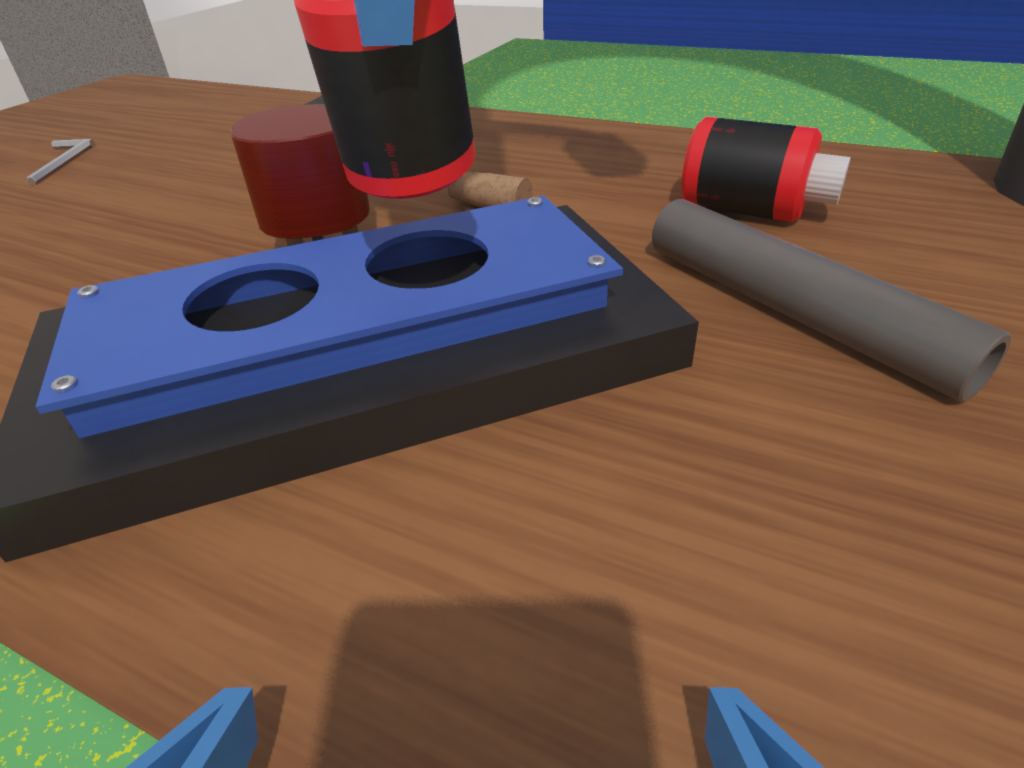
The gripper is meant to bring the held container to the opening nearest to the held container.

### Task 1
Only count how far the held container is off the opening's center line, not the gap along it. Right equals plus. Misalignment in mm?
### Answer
-0.6 mm
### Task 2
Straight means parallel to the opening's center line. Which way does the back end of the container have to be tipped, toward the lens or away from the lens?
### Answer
Away from the lens
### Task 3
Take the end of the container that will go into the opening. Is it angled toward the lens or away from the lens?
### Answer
Away from the lens
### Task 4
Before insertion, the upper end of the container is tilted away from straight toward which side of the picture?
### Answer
Left
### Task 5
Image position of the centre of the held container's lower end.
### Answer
[412, 167]
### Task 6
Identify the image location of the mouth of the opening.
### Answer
[427, 257]
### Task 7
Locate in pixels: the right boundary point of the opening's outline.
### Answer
[487, 250]
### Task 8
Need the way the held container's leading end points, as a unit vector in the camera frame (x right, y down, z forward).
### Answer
[0.09, 0.68, 0.73]
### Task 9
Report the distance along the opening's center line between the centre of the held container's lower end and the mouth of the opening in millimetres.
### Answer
27.0 mm
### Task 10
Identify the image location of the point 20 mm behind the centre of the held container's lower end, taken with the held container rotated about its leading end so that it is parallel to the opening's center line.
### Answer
[401, 89]
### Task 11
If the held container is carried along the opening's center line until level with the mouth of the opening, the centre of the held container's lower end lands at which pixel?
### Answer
[424, 257]
